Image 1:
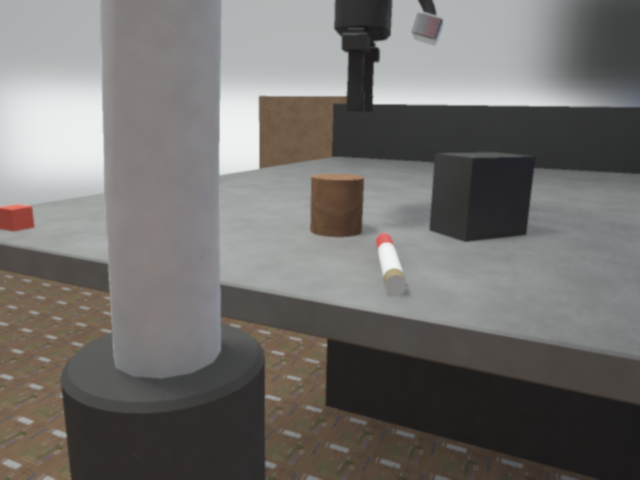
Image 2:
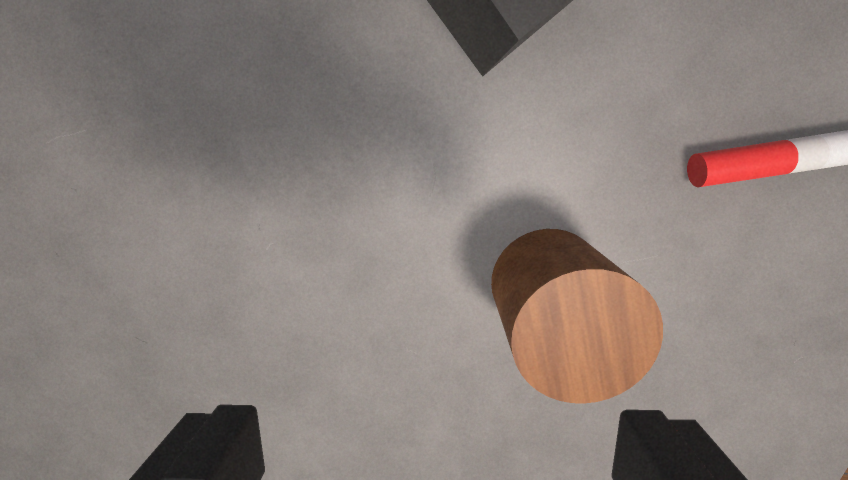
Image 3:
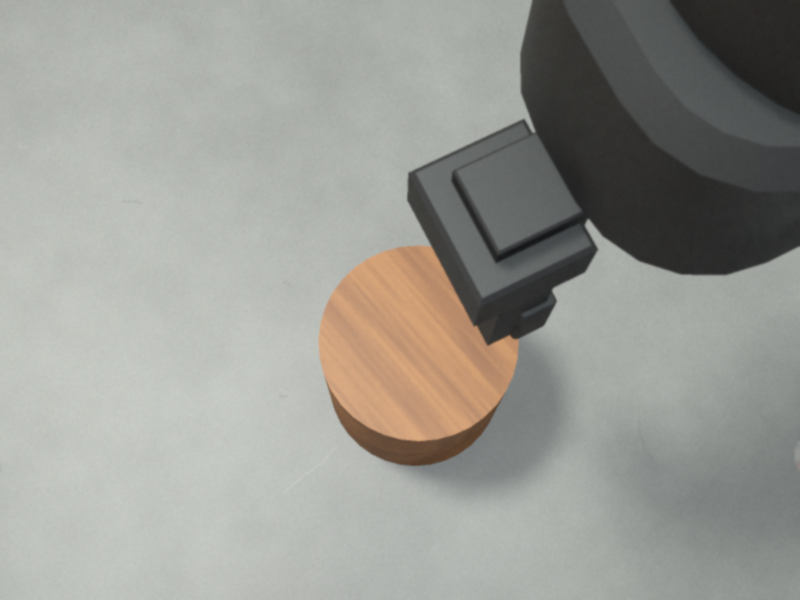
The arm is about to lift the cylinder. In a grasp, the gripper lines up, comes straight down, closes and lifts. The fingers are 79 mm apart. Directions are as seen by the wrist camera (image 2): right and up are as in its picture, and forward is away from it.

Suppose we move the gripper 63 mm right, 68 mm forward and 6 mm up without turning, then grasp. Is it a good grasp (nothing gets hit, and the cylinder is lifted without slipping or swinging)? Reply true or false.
false

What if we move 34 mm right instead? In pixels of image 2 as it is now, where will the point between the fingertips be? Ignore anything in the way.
[585, 441]

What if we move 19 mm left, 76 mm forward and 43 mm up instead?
[383, 246]

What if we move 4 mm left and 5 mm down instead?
[419, 463]

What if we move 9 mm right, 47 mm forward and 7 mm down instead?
[459, 394]

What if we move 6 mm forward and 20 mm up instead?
[435, 344]
